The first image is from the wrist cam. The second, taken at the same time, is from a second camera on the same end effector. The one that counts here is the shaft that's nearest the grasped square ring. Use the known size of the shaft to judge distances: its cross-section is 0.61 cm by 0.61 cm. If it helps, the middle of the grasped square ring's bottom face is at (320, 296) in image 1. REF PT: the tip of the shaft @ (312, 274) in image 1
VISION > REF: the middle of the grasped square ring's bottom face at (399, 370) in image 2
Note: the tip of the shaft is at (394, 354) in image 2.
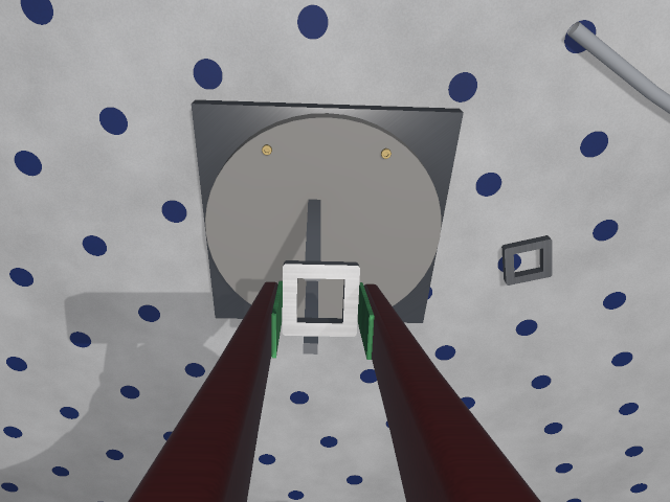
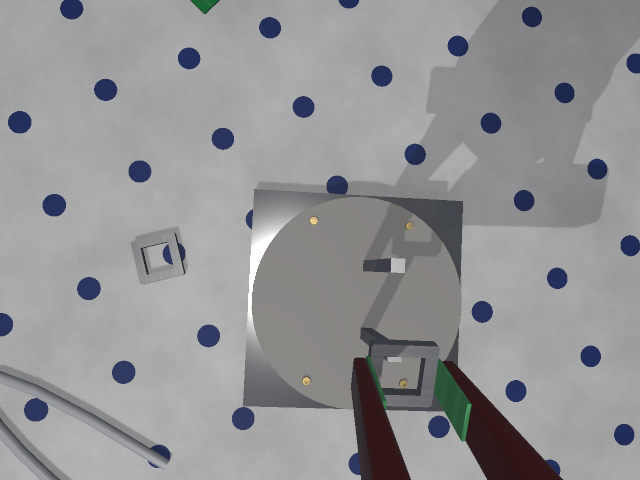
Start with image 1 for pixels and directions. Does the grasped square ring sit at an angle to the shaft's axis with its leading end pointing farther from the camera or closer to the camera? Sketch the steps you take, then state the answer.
If it were straight, the grasped square ring would be seen about 36° from end-on
It's seen about 20° from end-on
Its rear end leans 36 - 20 = 16° closer to the camera, so its leading end points farther from the camera
=> Farther
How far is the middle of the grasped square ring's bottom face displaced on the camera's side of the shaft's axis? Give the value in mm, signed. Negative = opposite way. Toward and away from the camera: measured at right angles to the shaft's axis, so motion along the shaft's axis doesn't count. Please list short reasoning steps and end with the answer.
Image 1: leading end at (320, 296), shaft at (312, 274)
Image 2: leading end at (399, 370), shaft at (394, 354)
Let g be the gap along the axis, d the offset away from image 1's camera, and s the offset to the right in image 1
s ≈ 2.9 mm
In image 1 it looks 7.6 mm out along the axis: 0.55 g + 0.83 d - 0.01 s = 7.6
In image 2 it looks 4.7 mm out along the axis: 0.31 g - 0.54 d - 0.78 s = 4.7
Solving: g = 17.9 mm, d = -2.6 mm
=> +2.6
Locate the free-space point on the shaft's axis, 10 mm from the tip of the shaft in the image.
(312, 289)
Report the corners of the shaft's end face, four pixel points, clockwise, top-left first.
(304, 267), (320, 267), (320, 281), (304, 280)
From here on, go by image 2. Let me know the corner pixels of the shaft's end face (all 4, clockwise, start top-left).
(387, 347), (402, 347), (401, 362), (387, 361)
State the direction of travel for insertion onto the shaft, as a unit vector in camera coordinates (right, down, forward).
[-0.07, 0.04, 1.00]
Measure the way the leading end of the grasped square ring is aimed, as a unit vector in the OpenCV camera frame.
[-0.04, -0.25, 0.97]
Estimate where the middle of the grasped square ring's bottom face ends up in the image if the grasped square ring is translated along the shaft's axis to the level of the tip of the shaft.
(387, 360)
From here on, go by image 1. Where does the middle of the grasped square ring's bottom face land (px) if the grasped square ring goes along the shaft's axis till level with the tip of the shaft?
(320, 268)
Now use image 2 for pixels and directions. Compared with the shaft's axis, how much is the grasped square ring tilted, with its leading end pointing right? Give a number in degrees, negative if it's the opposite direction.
+1
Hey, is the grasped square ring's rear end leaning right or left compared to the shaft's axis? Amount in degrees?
1° left
